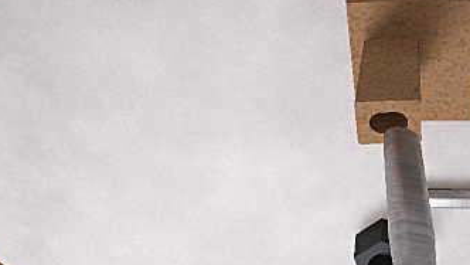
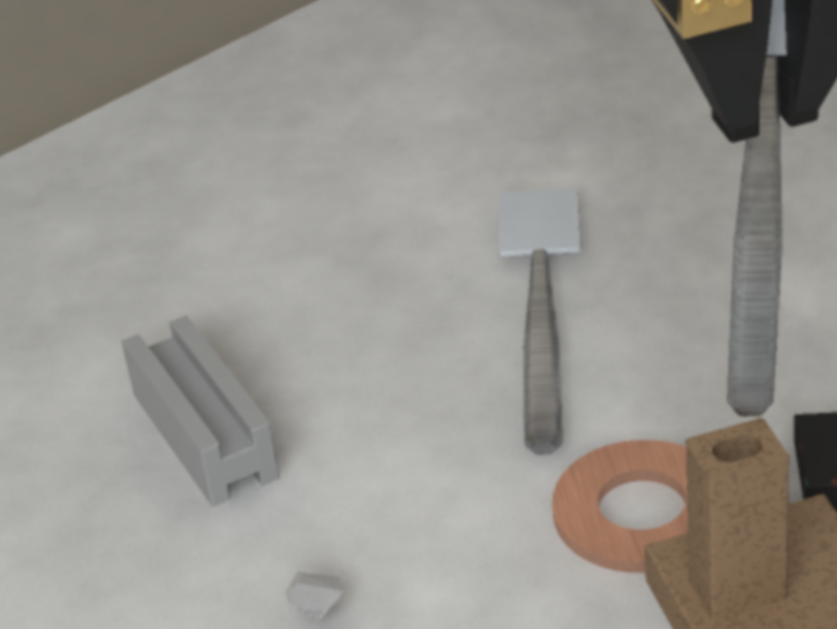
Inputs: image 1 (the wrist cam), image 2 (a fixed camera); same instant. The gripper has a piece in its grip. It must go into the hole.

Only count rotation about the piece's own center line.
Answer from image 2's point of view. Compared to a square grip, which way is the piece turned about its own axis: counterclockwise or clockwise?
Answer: Clockwise
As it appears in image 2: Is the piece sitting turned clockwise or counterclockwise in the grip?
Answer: Clockwise
